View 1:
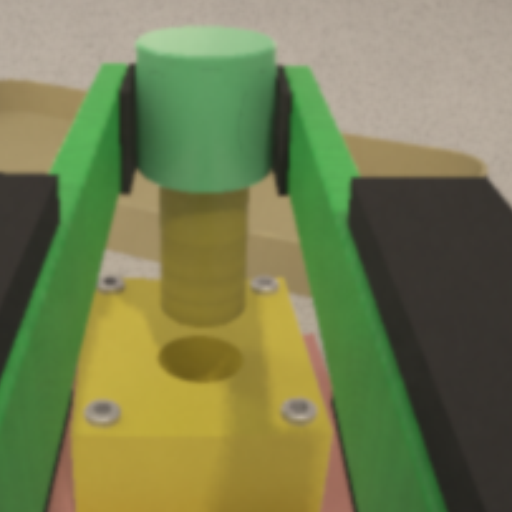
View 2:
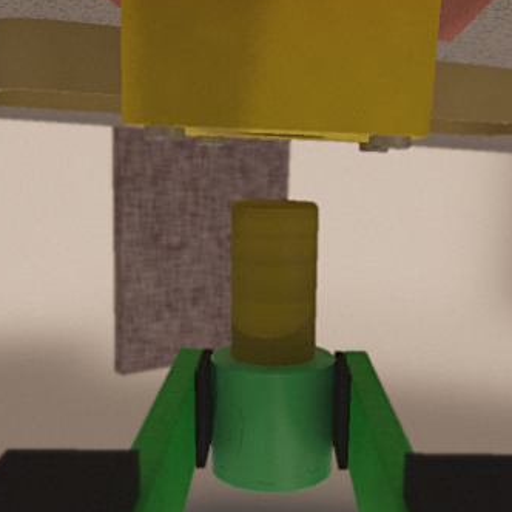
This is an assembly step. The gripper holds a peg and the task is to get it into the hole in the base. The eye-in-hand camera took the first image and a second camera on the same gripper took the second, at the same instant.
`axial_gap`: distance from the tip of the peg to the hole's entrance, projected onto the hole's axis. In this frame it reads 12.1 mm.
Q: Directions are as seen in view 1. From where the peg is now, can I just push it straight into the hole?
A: Yes. It's lined up and straight, so slide it straight in.
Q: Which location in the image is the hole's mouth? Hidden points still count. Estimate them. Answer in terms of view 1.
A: [200, 358]
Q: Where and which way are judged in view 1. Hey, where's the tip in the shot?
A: [203, 307]
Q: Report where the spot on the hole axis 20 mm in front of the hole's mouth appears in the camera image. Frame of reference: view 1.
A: [204, 274]
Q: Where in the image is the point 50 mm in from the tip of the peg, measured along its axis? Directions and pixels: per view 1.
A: [205, 64]
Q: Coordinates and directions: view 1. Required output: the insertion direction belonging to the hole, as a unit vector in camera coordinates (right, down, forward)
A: [-0.04, 0.97, 0.25]
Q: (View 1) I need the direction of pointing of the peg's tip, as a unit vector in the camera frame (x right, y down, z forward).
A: [-0.01, 0.97, 0.25]
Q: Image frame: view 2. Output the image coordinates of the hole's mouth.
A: [277, 135]
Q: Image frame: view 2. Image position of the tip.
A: [275, 201]
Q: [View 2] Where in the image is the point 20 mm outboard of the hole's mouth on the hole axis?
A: [273, 243]
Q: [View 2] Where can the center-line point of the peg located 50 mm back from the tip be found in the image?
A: [272, 448]
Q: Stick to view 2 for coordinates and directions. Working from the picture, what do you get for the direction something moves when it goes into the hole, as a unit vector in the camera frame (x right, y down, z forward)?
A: [0.04, -0.97, -0.25]
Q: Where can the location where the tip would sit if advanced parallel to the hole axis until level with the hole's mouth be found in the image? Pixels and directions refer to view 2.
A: [277, 135]
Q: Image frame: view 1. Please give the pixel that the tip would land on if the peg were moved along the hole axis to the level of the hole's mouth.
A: [200, 357]
